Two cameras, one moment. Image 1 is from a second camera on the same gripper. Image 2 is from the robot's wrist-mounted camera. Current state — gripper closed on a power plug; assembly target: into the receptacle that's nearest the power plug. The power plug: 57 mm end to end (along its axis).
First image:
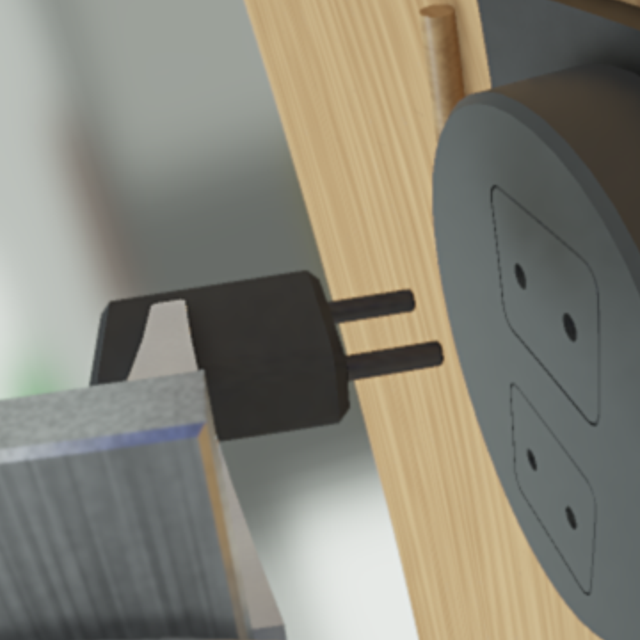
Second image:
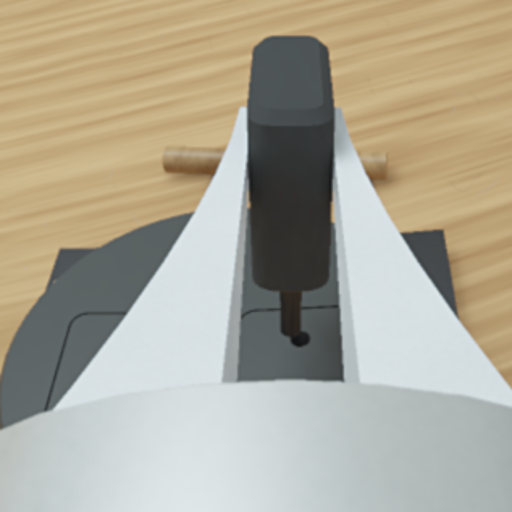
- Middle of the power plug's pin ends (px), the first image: (426, 324)
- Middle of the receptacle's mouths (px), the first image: (544, 300)
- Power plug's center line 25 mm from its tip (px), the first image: (283, 347)
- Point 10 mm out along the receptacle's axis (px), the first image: (492, 317)
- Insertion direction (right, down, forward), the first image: [0.96, -0.29, -0.04]
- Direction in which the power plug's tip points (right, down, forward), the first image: [0.98, -0.15, -0.08]
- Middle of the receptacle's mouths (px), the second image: (299, 370)
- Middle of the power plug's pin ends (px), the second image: (290, 300)
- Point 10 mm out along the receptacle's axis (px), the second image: (294, 344)
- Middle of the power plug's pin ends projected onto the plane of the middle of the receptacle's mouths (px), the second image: (300, 356)
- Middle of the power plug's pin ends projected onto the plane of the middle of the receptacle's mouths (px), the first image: (533, 289)
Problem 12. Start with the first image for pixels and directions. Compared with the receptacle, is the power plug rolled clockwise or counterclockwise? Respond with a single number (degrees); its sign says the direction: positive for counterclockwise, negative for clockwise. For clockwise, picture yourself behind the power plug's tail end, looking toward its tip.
2
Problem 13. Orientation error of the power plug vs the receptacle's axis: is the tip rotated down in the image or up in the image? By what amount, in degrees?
8 degrees down
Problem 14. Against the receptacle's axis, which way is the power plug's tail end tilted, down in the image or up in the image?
Up
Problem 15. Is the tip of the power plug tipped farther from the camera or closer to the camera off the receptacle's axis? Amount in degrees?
1 degree closer
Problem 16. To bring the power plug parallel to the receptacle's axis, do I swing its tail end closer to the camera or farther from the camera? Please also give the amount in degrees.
1 degree closer
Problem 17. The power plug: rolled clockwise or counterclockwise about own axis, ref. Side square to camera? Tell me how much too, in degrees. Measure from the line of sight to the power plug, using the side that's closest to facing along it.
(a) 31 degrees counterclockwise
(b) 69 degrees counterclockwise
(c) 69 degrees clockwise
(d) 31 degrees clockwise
d
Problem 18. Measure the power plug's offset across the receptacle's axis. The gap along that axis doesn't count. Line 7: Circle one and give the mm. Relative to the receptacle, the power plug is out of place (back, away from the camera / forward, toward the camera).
Back, away from the camera, 3.2 mm
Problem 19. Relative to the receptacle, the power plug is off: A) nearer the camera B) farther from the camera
B
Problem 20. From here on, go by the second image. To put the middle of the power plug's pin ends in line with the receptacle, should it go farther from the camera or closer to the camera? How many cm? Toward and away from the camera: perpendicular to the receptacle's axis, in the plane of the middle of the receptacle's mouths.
0.39 cm closer
